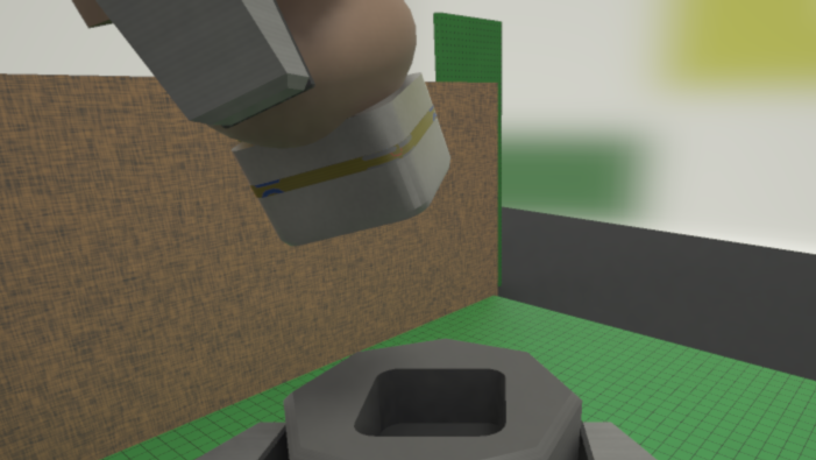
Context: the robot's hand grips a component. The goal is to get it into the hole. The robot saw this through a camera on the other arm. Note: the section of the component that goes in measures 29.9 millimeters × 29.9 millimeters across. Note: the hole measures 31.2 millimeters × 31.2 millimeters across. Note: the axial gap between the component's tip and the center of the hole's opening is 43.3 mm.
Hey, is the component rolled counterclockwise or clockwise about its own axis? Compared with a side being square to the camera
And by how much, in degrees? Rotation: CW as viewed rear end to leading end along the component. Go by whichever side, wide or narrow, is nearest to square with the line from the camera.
Clockwise, 25 degrees

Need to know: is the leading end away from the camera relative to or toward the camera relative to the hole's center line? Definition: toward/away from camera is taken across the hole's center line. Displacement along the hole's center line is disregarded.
Away

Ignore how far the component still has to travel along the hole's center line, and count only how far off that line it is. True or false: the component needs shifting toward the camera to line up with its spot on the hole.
True

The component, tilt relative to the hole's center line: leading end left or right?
Right

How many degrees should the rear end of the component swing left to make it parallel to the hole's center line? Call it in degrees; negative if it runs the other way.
-18

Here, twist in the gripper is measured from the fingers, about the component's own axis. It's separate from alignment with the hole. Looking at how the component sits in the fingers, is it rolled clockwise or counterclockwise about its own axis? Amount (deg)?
Clockwise, 6 degrees

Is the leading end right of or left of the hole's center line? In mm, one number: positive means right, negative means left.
-10.5

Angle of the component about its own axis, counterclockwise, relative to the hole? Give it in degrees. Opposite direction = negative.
-8

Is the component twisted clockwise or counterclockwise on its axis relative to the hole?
Clockwise

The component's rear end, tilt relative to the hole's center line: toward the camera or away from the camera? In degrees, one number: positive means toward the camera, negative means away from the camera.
9

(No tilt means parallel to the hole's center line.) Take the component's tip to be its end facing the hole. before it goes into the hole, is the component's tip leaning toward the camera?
no
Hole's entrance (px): (436, 398)
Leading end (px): (372, 202)
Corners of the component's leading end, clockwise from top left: (333, 191), (452, 160), (423, 215), (280, 250)
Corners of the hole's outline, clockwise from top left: (380, 368), (505, 368), (506, 436), (348, 436)
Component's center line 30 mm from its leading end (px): (303, 41)
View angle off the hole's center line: 62 degrees
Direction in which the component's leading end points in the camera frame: [0.28, 0.81, 0.51]
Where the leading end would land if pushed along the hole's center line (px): (387, 397)
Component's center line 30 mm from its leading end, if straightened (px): (359, 33)
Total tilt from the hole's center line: 20 degrees
